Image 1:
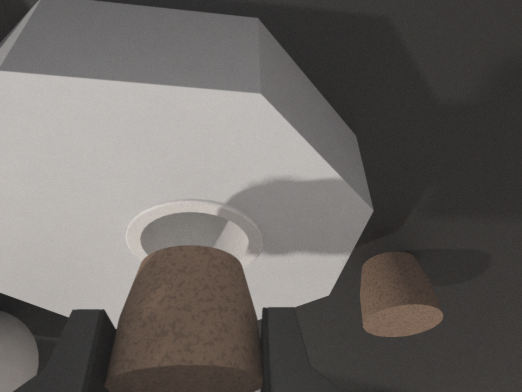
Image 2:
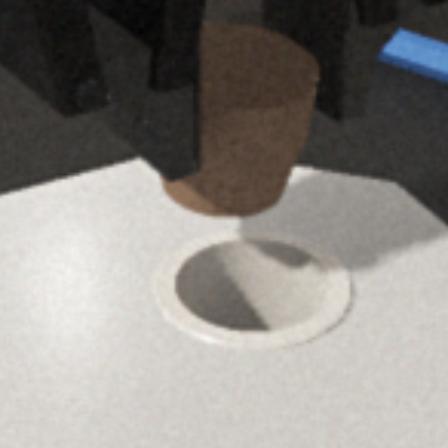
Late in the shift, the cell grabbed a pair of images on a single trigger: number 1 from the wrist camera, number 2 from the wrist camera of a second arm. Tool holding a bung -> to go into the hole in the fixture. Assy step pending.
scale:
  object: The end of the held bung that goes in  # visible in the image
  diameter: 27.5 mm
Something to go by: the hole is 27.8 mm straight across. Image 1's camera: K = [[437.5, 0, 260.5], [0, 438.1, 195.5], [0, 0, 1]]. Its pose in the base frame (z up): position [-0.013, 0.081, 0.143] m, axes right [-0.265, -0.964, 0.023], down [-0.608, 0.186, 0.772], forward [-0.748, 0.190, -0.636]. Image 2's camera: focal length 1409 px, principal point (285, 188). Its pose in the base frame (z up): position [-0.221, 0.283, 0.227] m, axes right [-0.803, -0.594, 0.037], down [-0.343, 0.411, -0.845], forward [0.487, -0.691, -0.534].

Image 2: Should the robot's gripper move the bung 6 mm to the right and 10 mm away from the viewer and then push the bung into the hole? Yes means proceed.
No. That move goes the wrong way. Tilt the bung's rear end 3 degrees to the left, pivoting on its leading end. Move the bung 6 mm to the right and 10 mm toward the viewer. Then guide it straight in.
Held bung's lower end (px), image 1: (192, 270)
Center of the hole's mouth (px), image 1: (195, 244)
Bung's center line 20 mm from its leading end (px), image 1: (187, 365)
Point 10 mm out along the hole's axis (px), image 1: (192, 279)
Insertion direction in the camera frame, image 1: [-0.02, -0.77, 0.64]
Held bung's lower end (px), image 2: (222, 182)
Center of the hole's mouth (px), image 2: (253, 283)
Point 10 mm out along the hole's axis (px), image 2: (254, 236)
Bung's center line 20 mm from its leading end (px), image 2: (231, 83)
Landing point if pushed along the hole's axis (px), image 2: (221, 248)
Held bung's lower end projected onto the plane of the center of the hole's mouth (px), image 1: (196, 217)
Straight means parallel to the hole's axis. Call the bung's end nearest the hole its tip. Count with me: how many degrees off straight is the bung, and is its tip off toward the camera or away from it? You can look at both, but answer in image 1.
3 degrees, toward the camera.
